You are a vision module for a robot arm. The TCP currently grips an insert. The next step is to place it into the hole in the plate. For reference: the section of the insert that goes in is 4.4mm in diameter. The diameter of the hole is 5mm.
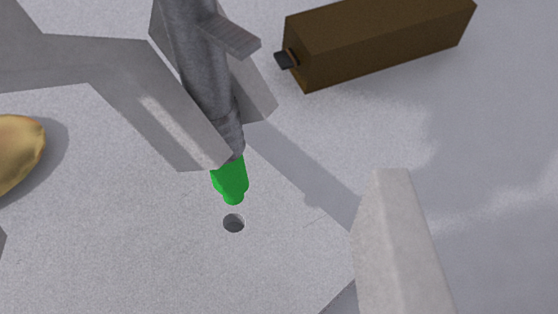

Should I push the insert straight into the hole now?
Not yet. Tilt the insert's upper end 8° right and 5° to the near side, pivoting on its bottom. Then push it straight in.
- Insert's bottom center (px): (233, 197)
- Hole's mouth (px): (234, 222)
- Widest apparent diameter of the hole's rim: 22 px
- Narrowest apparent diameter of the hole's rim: 19 px
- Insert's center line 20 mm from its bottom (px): (218, 132)
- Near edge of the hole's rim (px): (234, 232)
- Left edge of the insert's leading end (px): (223, 197)
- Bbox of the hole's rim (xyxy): [223, 212, 245, 232]
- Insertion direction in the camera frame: [-0.01, 0.51, 0.86]
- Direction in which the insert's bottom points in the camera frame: [0.13, 0.57, 0.81]
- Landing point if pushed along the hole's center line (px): (233, 222)
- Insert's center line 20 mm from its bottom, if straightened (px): (234, 138)
